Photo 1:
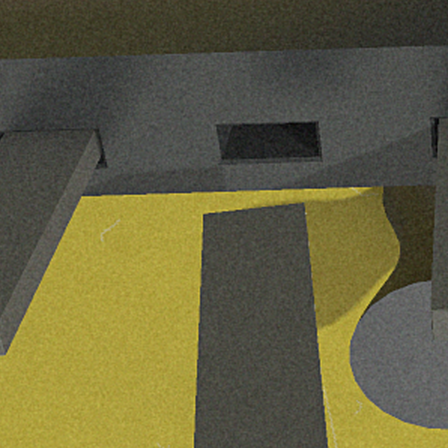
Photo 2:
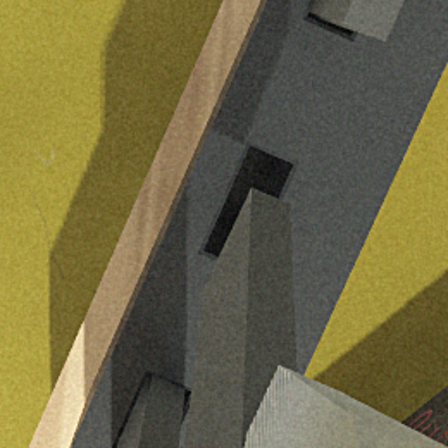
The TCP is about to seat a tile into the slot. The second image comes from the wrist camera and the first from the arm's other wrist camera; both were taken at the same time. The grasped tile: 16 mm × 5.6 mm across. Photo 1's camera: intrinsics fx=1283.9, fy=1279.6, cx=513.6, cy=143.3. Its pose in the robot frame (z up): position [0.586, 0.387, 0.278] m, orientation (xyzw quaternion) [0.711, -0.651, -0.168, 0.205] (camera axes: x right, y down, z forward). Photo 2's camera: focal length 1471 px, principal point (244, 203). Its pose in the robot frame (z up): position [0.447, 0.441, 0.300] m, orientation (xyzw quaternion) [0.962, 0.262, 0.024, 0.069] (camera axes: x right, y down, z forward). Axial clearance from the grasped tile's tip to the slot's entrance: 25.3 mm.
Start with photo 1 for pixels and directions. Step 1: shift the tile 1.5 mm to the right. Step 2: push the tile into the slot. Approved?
No. That move goes the wrong way. Tilt the tile's back end 8° to the left and 5° away from the viewer, pivoting on its tip. Move the tile 1.5 mm to the left. Then push it straight in.
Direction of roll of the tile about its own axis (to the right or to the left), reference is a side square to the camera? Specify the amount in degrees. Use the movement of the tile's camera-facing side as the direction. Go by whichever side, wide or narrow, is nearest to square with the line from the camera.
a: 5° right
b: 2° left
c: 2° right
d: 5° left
d
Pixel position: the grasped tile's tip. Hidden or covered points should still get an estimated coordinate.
(256, 222)
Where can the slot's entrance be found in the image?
(267, 143)
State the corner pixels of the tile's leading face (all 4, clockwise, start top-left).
(203, 213), (304, 201), (307, 230), (207, 242)
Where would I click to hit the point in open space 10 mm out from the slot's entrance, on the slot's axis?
(259, 172)
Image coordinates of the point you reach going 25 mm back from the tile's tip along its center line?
(258, 310)
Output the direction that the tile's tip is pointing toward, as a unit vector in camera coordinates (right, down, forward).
[-0.19, -0.46, 0.87]
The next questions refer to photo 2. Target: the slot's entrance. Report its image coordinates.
(248, 208)
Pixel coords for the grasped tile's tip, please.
(246, 246)
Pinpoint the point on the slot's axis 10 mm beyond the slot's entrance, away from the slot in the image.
(249, 218)
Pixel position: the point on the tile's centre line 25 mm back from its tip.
(242, 317)
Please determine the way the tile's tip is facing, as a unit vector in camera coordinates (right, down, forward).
[0.02, -0.31, 0.95]
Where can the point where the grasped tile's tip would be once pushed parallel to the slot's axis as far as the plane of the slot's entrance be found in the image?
(244, 217)
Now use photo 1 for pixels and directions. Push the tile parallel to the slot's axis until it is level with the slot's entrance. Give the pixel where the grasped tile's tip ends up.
(276, 142)
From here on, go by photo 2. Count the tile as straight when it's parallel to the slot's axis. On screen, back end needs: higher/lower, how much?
Higher, 10°
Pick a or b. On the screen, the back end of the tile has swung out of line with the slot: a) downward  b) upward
a
